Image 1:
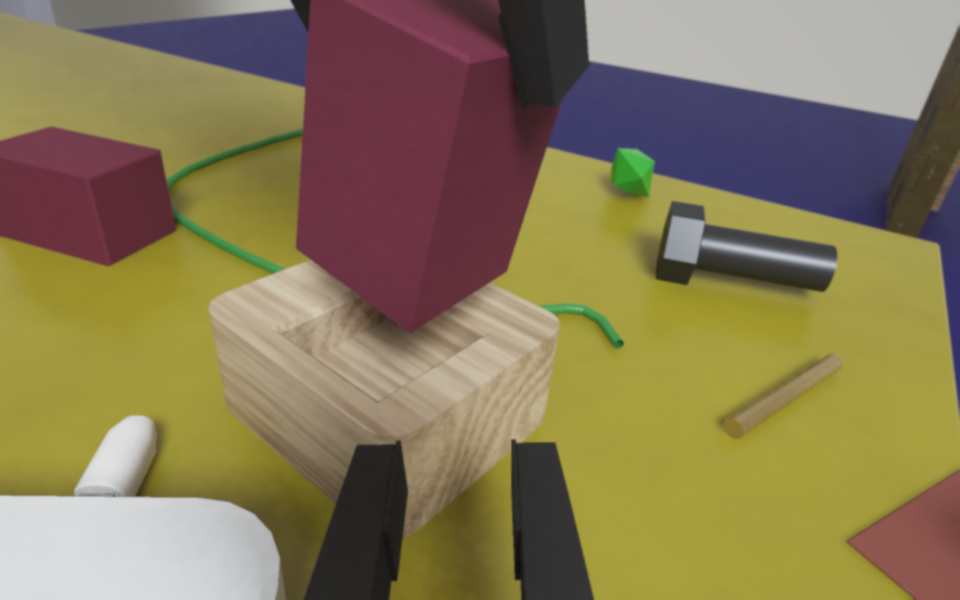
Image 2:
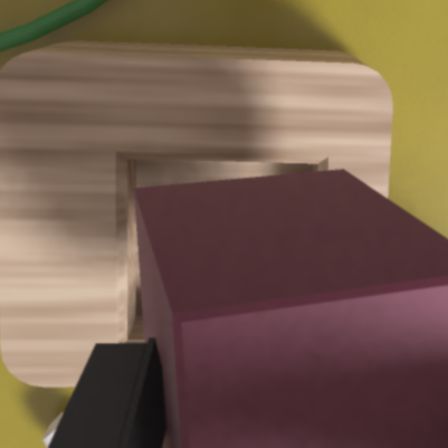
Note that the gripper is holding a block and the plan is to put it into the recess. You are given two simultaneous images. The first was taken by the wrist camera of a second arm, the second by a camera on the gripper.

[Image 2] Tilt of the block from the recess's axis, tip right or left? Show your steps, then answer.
Tip at [246, 277]
50 mm back along its center line: [319, 398]
If it were straight, that would be at [242, 405]
The difference has a component of 76.2 px right
At about 7.67 px/mm, that's 76.2 / 7.67 = 9.9 mm
Its tail end leans asin(9.9 / 50) = 11° that way, so its tip points left
Final answer: Left
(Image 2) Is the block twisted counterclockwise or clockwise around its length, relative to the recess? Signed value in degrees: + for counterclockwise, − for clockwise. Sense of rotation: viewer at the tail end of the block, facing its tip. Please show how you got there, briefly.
Across its tip, its midline runs from [145, 290] to [340, 265]
Matched to the recess, that would run from [145, 283] to [340, 271]
So it's rolled about 4° counterclockwise
Final answer: 4
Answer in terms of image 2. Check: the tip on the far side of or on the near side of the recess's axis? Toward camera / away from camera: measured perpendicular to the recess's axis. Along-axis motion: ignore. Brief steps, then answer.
Image 2: tip at [246, 277], recess at [221, 255]
Image 1: tip at [405, 263], recess at [383, 328]
Let g be the gap along the axis, d the offset away from image 2's camera, and s the offset to the right in image 2
s ≈ 5.2 mm
In image 2 it looks 3.6 mm out along the axis: 0.31 g + 0.95 d - 0.04 s = 3.6
In image 1 it looks 16.7 mm out along the axis: 0.82 g - 0.36 d - 0.44 s = 16.7
Solving: g = 21.8 mm, d = -3.1 mm
Final answer: Near side
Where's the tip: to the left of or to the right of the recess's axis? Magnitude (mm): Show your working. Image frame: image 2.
Tip at [246, 277], recess at [221, 255]
Gap along the axis ≈ 21.8 mm
Pushed straight in, it lands at [247, 243]
Its miss has a component of 24.6 px right
Scale that way ≈ 4.77 px/mm
Offset = 24.6 / 4.77 = 5.2 mm
Final answer: Right, 5.2 mm
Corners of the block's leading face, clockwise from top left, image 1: [300, 252], [401, 209], [501, 273], [409, 332]
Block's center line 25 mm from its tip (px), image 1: [421, 178]
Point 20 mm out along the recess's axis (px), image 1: [383, 265]
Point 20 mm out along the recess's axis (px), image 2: [217, 287]
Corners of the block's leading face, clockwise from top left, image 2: [138, 191], [338, 172], [342, 354], [152, 384]
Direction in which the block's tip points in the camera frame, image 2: [-0.31, -0.17, 0.93]
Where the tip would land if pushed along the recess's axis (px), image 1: [404, 332]
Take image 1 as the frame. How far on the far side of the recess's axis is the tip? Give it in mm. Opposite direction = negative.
-2.1
